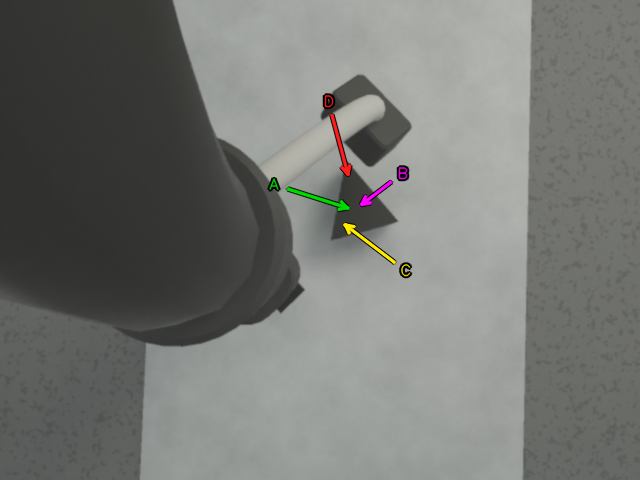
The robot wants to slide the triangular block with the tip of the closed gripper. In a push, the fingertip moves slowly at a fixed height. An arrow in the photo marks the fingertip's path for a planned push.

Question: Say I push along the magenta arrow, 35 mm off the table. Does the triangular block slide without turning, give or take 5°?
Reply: Yes
